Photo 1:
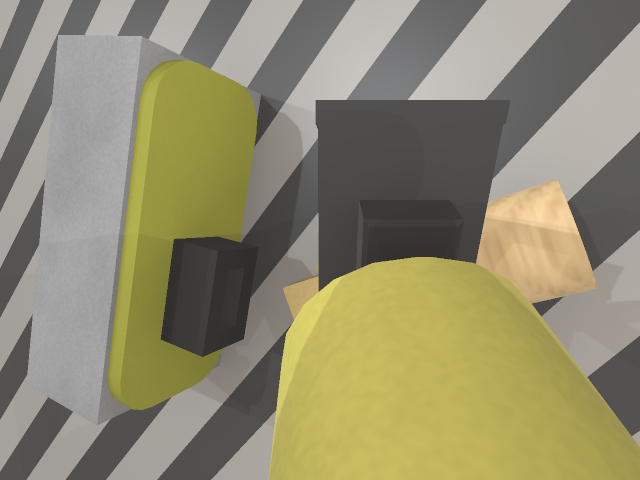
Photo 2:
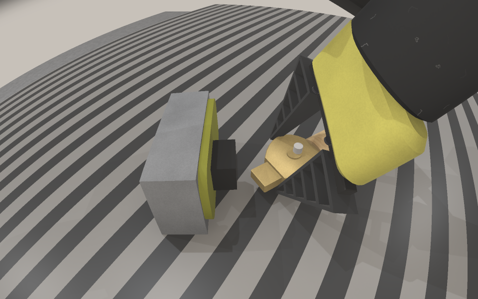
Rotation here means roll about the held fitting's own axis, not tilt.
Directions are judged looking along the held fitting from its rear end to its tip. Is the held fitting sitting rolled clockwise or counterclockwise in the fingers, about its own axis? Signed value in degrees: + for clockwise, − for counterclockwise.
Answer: 19
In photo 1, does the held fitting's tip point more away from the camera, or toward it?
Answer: away
